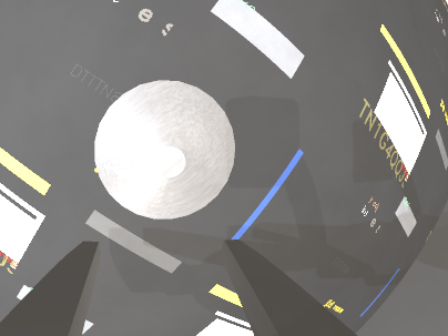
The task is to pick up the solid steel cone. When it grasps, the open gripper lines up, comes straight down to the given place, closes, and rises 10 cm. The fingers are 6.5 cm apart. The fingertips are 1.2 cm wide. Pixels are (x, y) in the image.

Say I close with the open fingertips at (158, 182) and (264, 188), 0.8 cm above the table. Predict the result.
A finger hits the solid steel cone on the way in.
